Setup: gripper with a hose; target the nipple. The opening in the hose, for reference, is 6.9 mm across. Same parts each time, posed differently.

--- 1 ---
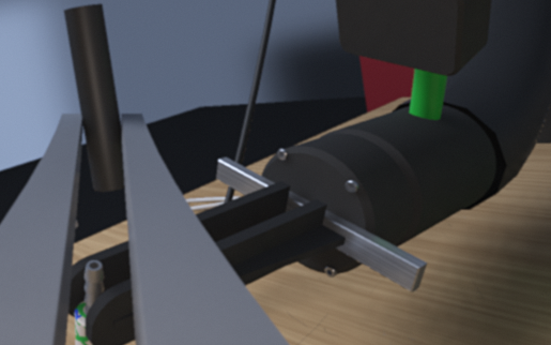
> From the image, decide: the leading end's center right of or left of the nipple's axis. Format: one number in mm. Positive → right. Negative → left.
6
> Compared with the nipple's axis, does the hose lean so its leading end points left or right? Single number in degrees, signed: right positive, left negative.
9.0
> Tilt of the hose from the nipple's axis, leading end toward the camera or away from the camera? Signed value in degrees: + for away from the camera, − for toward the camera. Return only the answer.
-14.4
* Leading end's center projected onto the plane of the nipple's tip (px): (111, 267)
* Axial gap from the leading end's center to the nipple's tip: 30 mm

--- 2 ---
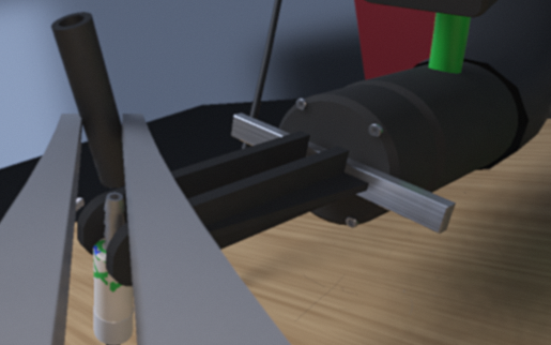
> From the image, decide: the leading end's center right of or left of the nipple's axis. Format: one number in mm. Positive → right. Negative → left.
1
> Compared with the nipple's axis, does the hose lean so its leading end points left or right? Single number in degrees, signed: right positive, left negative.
13.7
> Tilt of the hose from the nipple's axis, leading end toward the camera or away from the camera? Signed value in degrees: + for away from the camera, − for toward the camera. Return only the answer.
9.3
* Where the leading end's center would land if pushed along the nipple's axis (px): (117, 192)
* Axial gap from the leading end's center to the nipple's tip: 6 mm
